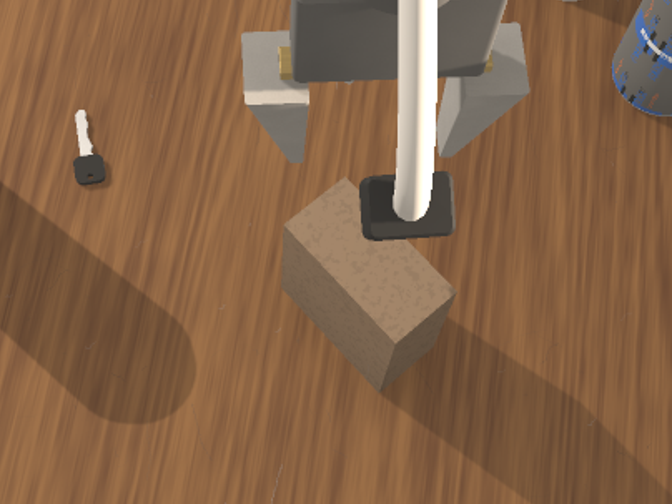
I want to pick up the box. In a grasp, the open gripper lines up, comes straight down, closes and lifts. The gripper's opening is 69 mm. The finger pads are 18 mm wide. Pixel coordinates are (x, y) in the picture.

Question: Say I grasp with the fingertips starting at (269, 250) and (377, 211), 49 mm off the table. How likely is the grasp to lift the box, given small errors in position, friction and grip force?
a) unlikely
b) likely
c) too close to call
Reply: b
